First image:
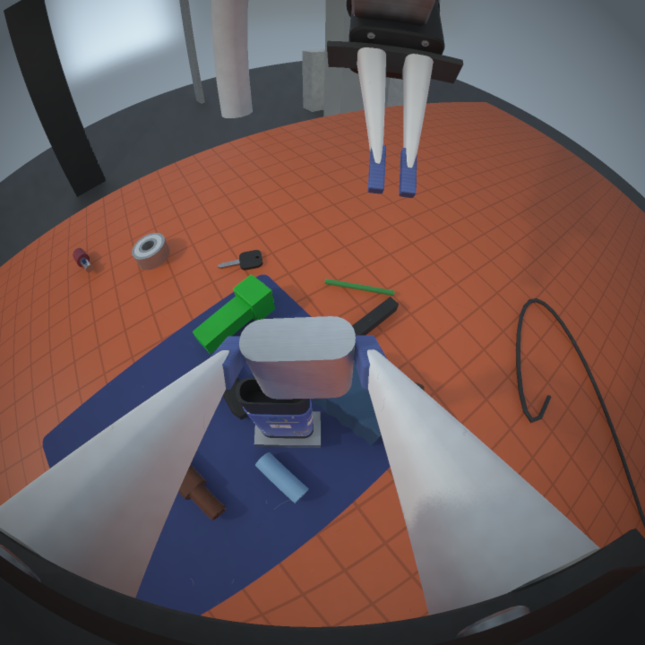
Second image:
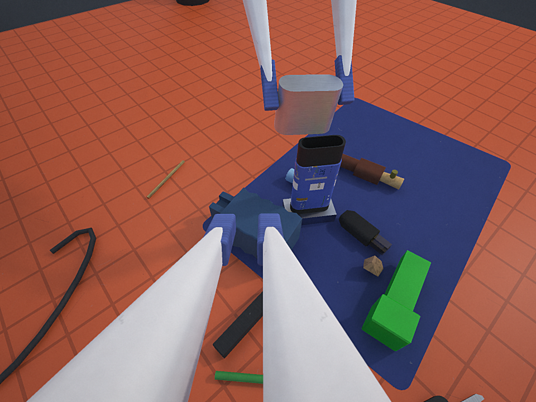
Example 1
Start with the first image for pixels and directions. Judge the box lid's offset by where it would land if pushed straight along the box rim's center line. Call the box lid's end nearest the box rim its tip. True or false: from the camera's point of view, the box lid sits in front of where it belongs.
True
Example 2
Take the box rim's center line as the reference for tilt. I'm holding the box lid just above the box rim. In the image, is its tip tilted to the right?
Yes
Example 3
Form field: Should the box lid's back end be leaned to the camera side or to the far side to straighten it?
The back end should be leaned 4° to the camera side.
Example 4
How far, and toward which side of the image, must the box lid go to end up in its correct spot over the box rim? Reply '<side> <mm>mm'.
left 16.2mm
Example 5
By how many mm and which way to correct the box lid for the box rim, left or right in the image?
16.2 mm left
